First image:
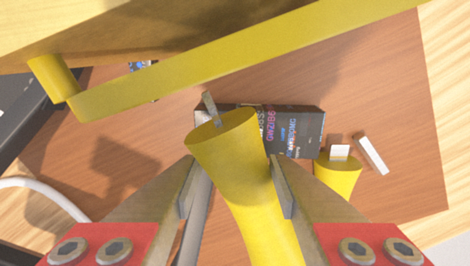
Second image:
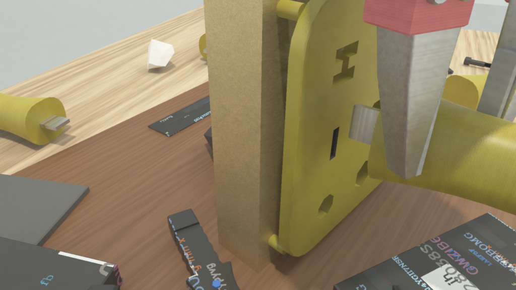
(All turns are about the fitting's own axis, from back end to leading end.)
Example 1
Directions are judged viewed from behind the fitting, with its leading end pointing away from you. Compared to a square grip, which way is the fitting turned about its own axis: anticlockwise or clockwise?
clockwise
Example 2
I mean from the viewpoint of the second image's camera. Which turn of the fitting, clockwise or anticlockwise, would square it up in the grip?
anticlockwise
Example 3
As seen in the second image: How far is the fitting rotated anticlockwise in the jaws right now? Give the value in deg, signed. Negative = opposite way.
-7
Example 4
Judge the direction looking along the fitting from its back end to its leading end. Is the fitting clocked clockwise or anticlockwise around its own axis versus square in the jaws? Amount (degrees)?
clockwise, 7 degrees
